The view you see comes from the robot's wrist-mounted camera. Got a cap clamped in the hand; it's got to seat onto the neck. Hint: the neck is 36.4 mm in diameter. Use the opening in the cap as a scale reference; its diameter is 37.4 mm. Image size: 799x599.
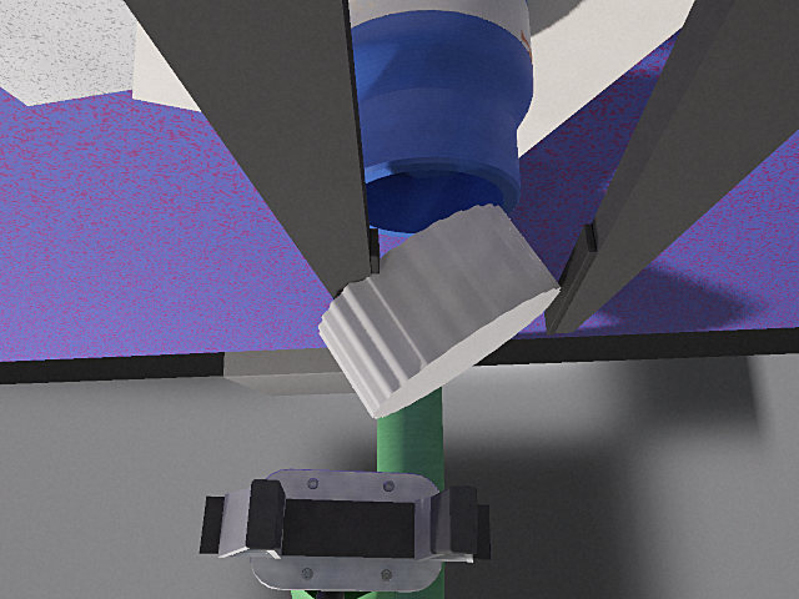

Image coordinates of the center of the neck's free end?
(425, 205)

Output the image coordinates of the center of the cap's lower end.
(412, 275)

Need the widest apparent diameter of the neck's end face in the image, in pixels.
182

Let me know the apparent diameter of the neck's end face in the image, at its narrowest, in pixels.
74

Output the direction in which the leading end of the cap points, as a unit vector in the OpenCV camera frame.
[-0.54, -0.80, 0.24]

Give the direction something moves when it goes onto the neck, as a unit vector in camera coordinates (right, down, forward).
[-0.02, -0.96, 0.27]

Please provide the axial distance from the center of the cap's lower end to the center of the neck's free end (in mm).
13.4

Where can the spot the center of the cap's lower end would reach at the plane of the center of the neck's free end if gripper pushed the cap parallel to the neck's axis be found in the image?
(411, 209)

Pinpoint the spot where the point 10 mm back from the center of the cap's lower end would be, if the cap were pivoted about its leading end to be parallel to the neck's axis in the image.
(413, 326)

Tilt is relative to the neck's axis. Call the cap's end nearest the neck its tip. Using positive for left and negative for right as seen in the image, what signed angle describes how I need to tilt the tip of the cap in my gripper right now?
-32°

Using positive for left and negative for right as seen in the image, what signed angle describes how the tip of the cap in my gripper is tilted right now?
32°

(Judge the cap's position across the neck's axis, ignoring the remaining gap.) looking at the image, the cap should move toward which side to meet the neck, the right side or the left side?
the right side

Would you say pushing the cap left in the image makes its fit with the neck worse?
Yes

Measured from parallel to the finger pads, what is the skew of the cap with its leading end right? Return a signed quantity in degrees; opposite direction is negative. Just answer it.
-32

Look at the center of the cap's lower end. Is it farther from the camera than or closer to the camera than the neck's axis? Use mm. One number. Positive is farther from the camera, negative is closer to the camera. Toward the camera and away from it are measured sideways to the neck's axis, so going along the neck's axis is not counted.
1.9

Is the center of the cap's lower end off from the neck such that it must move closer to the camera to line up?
yes

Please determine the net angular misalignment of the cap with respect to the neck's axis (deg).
32
